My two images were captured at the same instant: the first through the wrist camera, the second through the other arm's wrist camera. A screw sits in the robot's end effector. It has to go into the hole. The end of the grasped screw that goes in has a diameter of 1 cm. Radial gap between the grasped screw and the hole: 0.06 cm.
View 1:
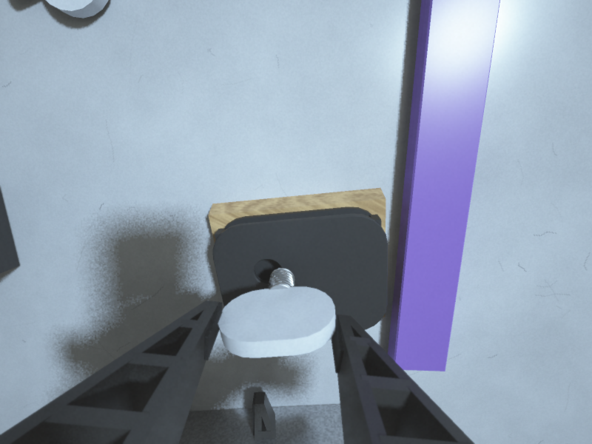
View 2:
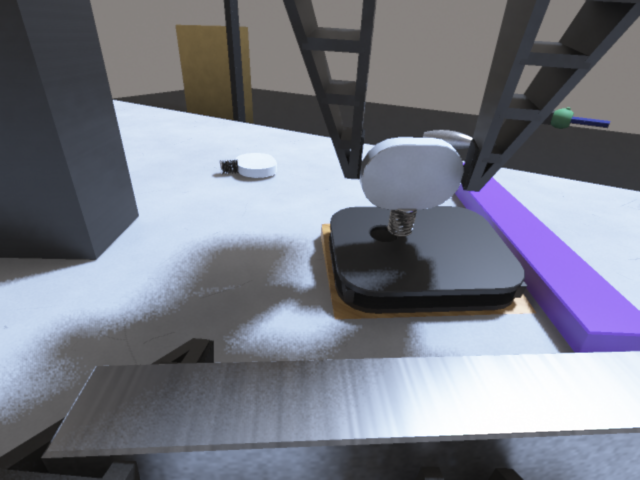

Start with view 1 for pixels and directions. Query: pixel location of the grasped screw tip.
(282, 278)
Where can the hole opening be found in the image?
(267, 272)
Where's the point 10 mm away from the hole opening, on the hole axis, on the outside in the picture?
(265, 286)
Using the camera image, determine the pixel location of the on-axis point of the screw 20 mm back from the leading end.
(278, 310)
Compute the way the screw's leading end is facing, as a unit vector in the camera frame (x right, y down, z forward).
[0.02, -0.35, 0.94]
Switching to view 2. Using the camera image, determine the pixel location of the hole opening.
(383, 233)
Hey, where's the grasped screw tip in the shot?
(399, 230)
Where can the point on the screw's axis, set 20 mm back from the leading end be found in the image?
(408, 185)
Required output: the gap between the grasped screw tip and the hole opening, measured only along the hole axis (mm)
2.7
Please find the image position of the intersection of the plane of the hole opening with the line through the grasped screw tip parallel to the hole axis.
(398, 235)
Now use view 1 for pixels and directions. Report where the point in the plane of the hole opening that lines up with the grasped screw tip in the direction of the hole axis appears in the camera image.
(282, 274)
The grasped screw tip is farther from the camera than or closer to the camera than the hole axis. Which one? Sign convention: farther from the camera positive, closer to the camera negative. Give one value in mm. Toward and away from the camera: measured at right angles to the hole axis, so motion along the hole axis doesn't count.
0.2
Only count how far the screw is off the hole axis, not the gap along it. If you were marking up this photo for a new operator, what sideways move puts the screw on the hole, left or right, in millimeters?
Left, 6.0 mm
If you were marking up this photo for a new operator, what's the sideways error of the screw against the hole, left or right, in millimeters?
Right, 6.0 mm
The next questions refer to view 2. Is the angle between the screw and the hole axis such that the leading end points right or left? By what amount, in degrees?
0 deg
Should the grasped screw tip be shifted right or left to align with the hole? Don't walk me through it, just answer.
left
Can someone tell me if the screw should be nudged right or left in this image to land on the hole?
It should be nudged left.
